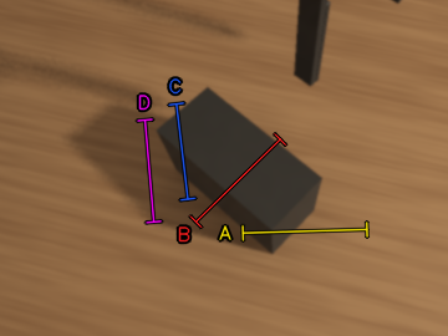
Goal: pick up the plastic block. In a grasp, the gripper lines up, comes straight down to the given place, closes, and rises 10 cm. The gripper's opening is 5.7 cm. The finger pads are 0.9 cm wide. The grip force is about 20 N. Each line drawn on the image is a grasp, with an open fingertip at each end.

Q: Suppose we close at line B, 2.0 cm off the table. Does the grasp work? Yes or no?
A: Yes
